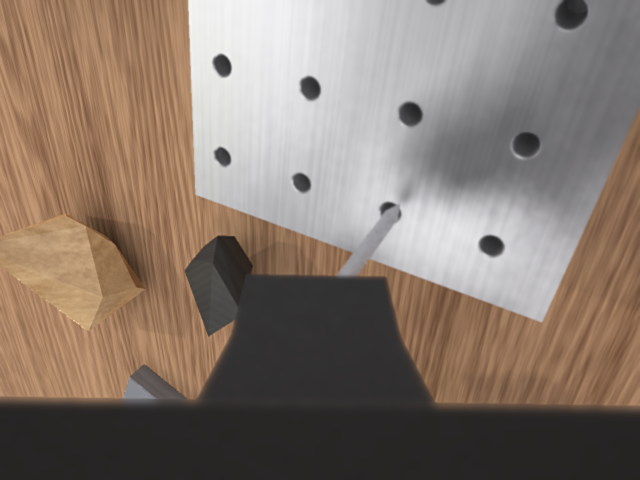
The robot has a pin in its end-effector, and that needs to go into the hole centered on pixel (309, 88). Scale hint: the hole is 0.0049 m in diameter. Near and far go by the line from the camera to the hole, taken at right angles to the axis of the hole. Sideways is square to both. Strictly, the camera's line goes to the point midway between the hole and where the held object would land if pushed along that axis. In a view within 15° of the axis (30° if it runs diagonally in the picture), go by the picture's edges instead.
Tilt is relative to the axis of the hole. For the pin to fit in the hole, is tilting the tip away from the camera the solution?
Yes
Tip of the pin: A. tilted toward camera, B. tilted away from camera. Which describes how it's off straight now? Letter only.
A
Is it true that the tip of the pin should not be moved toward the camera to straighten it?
Yes
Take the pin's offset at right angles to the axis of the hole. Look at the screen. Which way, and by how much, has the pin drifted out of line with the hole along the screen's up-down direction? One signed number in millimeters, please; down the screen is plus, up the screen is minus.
+31.5 mm
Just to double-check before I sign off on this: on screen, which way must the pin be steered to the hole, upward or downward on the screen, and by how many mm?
Upward, 31.5 mm
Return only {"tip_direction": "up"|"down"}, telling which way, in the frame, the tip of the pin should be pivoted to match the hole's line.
{"tip_direction": "down"}
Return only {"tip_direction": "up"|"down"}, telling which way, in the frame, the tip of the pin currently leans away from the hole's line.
{"tip_direction": "up"}
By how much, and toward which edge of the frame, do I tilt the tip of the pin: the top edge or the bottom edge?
4° toward the bottom edge
